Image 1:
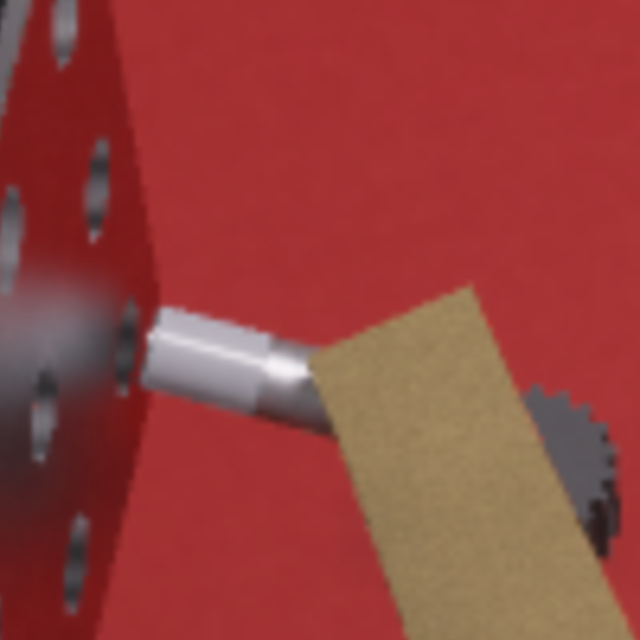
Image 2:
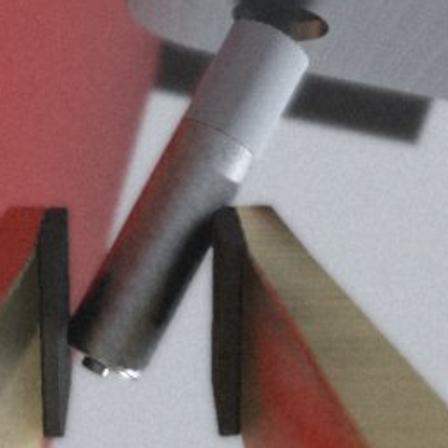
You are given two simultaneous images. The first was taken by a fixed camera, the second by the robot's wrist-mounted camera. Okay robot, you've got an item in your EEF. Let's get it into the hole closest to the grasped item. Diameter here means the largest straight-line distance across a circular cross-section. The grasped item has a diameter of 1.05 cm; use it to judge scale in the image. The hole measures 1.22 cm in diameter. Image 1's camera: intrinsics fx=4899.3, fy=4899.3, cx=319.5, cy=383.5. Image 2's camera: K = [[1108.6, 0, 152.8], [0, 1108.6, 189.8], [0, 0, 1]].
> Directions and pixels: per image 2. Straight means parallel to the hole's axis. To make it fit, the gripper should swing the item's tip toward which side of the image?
Left

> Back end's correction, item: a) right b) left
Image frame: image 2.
a

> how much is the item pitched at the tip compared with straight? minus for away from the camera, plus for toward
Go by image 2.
-2°

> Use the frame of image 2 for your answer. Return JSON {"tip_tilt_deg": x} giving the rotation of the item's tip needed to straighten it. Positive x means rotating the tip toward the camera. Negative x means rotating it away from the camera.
{"tip_tilt_deg": 2}

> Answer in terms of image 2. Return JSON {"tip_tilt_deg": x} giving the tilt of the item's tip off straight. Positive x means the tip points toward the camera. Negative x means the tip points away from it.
{"tip_tilt_deg": -2}
